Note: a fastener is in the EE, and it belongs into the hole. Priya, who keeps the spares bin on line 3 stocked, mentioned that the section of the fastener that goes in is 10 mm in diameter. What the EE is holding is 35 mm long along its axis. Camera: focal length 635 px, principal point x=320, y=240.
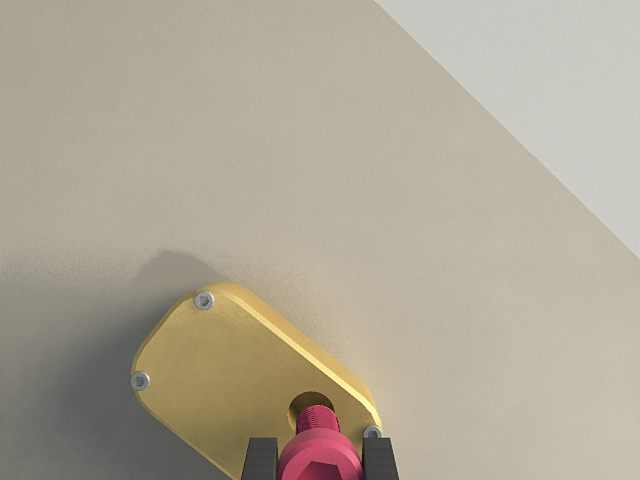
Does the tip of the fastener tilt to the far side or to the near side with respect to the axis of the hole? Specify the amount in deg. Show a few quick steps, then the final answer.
If it were straight, the fastener would be seen about 17° from end-on
It's seen about 16° from end-on
Its tail end leans 17 - 16 = 1° to the near side, so its tip points to the far side
So: Far side, 1 deg
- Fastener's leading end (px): x=317, y=425
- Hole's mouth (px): x=311, y=414
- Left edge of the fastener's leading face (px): x=296, y=425
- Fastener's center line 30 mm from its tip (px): x=319, y=473
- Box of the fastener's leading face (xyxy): [296, 404, 338, 446]
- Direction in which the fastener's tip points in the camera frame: [-0.02, 0.00, 1.00]
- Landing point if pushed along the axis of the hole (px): x=317, y=414
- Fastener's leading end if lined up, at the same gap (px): x=310, y=425
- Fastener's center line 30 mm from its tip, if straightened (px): x=317, y=476
